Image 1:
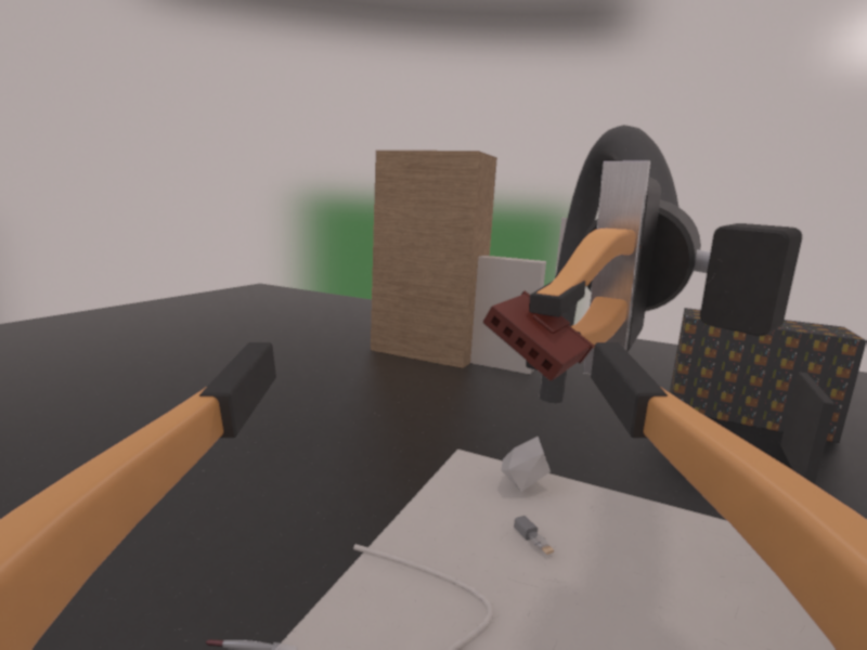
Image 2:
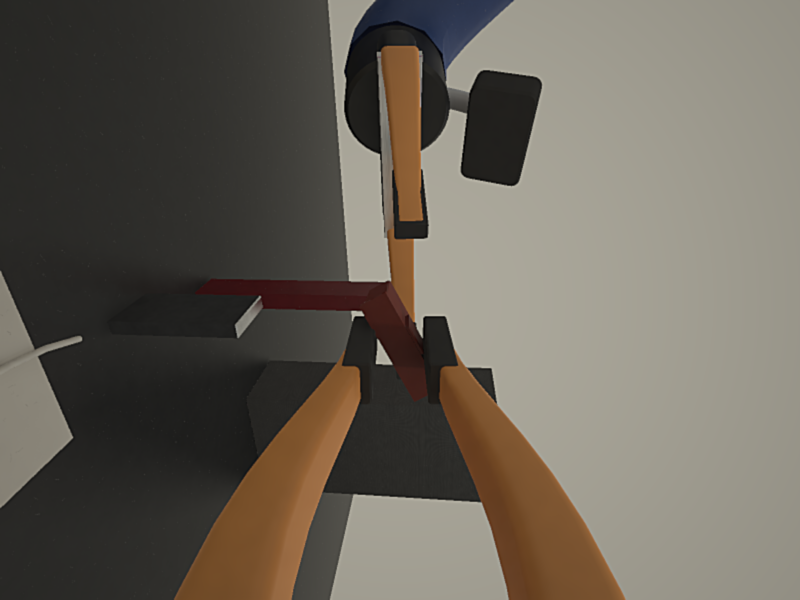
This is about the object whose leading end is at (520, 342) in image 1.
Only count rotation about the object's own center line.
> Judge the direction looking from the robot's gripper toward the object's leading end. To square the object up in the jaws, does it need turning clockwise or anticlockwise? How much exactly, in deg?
29° clockwise
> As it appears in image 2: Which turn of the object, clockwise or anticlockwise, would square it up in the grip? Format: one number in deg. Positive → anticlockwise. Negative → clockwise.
-29
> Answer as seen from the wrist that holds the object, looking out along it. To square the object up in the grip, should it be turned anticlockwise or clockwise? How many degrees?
29° clockwise
